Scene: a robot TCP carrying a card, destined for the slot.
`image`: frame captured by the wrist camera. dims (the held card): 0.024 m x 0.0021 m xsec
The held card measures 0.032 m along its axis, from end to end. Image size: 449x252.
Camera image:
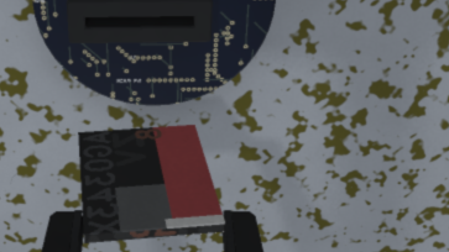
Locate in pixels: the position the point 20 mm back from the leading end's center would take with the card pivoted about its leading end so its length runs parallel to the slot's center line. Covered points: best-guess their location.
(136, 192)
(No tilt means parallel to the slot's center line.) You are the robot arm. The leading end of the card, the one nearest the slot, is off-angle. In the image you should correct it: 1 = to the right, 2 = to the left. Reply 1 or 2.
1
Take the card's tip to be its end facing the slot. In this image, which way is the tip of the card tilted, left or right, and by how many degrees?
Left, 6 degrees
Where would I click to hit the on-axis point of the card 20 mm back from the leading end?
(147, 190)
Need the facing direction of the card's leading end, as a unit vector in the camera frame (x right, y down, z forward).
[-0.12, -0.51, 0.85]
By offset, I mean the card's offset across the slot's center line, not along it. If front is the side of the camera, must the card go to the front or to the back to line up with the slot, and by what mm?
To the front, 13.4 mm.
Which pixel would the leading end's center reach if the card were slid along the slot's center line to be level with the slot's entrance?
(137, 74)
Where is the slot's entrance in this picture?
(139, 22)
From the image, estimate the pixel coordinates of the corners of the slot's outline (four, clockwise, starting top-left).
(85, 17), (194, 16), (194, 26), (85, 28)
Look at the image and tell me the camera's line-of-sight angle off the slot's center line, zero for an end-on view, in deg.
25
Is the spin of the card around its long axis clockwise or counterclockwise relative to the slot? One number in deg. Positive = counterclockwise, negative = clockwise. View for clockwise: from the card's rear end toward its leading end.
0
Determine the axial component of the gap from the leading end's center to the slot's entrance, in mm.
24.4
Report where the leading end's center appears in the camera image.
(136, 132)
